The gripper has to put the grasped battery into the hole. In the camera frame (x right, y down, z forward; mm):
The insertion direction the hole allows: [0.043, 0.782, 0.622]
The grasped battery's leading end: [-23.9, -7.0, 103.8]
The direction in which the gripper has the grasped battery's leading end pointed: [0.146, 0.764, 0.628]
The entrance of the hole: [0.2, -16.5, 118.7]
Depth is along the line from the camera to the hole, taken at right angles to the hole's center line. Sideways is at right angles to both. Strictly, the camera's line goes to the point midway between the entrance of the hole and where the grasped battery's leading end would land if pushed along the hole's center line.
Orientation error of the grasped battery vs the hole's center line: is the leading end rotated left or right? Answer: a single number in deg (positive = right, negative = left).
6
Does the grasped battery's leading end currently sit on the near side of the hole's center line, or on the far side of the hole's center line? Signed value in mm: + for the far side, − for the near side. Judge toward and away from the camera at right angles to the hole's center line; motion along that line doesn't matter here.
-14
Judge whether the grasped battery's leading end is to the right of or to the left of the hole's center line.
left
